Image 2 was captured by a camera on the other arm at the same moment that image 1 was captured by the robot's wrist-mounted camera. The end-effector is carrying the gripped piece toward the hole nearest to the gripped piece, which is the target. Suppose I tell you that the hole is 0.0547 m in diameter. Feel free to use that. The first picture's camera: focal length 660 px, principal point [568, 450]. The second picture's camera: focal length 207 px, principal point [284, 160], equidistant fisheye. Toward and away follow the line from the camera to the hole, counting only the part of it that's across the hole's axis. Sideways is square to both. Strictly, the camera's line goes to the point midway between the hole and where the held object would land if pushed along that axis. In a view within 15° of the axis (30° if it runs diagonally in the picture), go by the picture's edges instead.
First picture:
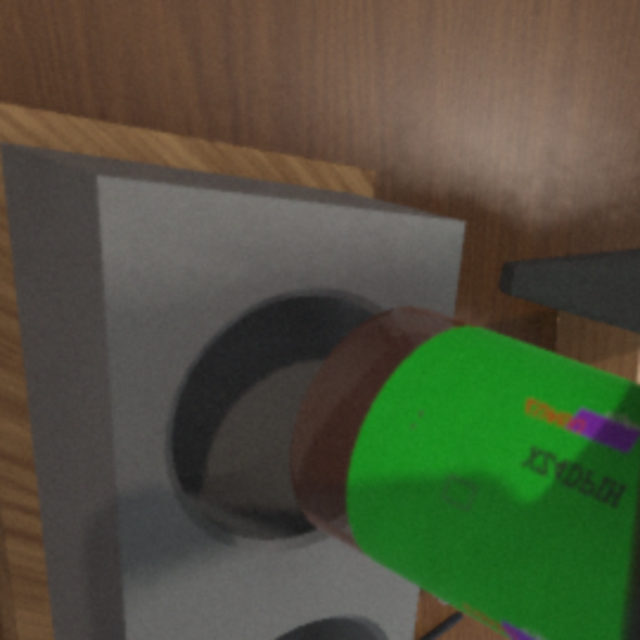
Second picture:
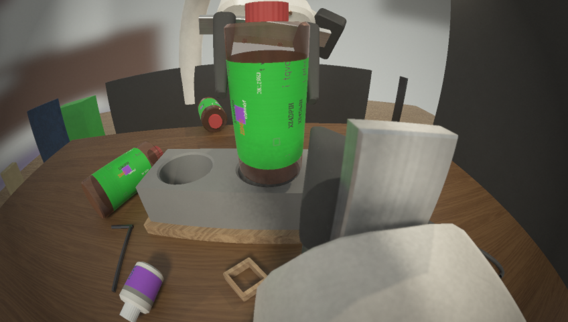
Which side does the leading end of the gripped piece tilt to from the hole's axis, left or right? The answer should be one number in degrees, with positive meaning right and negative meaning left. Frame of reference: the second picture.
+2
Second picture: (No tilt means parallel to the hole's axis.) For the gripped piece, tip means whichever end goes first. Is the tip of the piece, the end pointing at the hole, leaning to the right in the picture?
Yes
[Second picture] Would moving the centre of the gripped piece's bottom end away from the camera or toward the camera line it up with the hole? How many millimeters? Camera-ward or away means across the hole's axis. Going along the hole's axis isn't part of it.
away, 10.6 mm
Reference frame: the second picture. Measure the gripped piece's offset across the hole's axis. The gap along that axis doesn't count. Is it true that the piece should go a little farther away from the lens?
Yes
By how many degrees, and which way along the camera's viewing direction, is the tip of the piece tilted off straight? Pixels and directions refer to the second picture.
8° away from the camera
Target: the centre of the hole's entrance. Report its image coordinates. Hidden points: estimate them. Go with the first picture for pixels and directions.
[313, 426]
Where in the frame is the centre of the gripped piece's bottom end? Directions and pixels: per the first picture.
[385, 422]
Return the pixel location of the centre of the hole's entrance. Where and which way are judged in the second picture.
[267, 167]
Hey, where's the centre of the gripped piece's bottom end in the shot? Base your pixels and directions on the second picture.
[270, 164]
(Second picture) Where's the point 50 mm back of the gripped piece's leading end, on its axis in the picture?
[268, 108]
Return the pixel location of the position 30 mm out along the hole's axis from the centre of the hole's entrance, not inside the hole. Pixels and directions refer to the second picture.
[267, 137]
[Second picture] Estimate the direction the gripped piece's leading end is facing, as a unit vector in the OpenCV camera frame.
[-0.01, 0.78, 0.62]
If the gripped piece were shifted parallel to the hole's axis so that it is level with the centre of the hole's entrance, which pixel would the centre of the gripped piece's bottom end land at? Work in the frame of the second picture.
[270, 174]
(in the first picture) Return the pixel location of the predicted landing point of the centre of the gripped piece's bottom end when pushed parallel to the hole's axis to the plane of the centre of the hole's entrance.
[357, 407]
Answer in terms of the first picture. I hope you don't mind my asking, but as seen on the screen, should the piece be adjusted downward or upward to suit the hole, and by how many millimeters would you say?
Downward, 8.1 mm
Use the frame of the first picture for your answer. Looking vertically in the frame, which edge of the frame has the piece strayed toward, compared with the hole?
The top edge
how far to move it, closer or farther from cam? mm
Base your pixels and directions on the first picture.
closer, 7.3 mm
